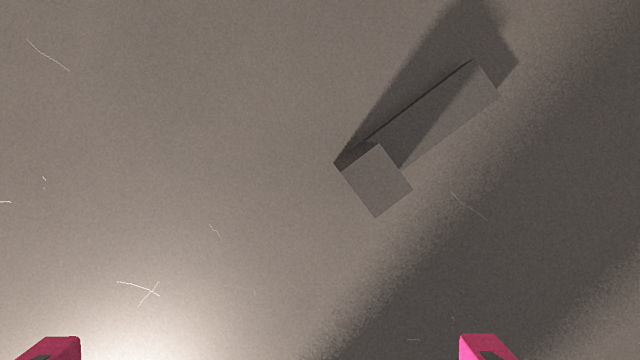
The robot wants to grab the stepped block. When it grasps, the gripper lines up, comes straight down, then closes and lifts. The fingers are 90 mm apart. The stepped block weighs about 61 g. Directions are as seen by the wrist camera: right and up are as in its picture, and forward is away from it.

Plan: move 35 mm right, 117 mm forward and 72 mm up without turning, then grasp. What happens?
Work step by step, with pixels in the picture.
Open fingertips: [279, 119] and [449, 120]
Their height above the table: 26 mm
Way in: clear.
Between the pads: nothing. They close 9 mm short of it.
Answer: The fingers miss it, and close on air.
